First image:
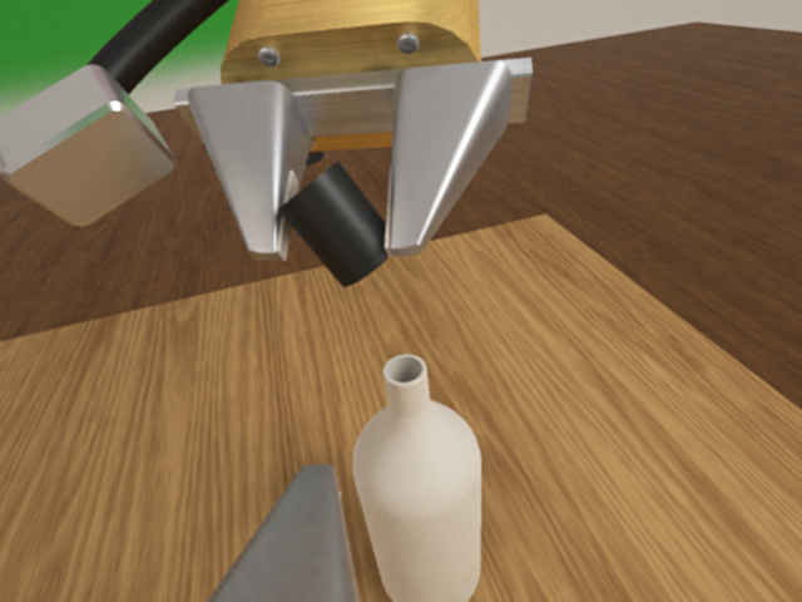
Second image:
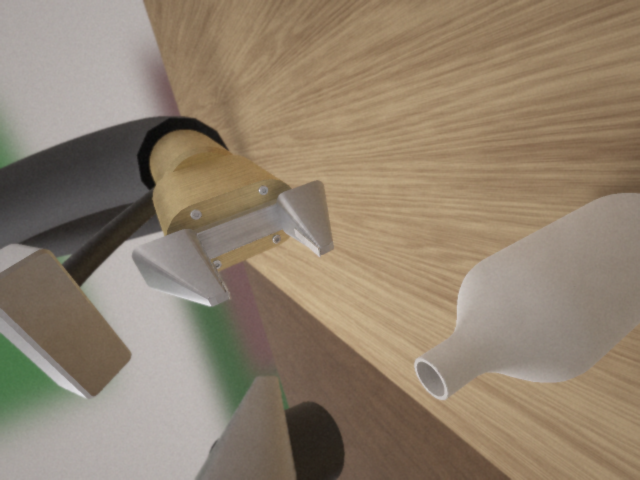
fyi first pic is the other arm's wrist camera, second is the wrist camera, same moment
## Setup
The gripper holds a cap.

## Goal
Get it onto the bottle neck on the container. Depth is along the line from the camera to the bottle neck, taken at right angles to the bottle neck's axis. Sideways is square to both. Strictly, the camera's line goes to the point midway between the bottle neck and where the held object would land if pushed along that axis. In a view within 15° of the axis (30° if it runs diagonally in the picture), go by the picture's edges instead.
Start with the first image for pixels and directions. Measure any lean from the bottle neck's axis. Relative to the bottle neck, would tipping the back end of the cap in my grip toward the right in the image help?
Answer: Yes
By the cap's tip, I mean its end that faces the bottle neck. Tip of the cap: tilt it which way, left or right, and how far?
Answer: 30° to the left
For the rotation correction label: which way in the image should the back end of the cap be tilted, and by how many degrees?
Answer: Right, 30°
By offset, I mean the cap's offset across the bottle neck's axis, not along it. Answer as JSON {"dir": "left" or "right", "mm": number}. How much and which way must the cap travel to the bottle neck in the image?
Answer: {"dir": "right", "mm": 4.9}
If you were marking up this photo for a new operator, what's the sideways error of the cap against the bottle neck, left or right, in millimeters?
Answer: Left, 4.9 mm
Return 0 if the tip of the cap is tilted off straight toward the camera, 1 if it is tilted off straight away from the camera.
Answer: 0
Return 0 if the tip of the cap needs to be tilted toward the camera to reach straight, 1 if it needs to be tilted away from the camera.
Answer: 1
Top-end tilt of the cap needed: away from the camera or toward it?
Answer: The top end needs tilting 17° toward the camera.
